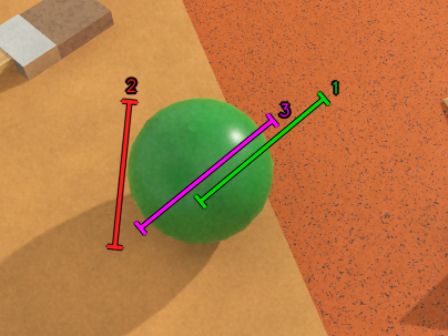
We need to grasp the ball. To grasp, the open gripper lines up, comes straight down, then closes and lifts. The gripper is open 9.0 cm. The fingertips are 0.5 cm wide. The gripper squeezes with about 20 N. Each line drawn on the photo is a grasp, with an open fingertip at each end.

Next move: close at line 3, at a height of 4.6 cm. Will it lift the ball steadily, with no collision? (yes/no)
yes
